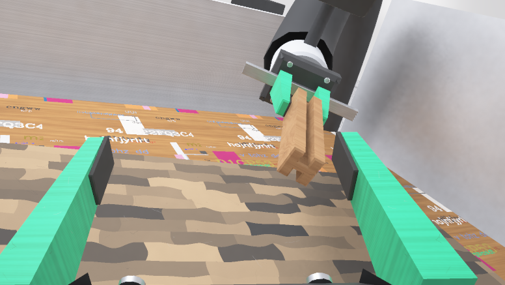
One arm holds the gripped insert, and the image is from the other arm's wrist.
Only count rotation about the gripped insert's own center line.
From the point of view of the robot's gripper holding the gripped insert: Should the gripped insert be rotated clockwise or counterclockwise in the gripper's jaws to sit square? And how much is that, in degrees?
clockwise, 6.1°
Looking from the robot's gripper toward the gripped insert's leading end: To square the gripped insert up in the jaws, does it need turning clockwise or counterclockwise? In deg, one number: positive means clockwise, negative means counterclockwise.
6.1
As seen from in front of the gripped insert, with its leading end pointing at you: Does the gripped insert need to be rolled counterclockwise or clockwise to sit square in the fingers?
counterclockwise
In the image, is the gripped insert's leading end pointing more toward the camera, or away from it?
toward
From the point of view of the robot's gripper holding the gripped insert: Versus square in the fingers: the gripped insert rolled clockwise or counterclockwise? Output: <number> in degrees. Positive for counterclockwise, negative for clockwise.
6.1
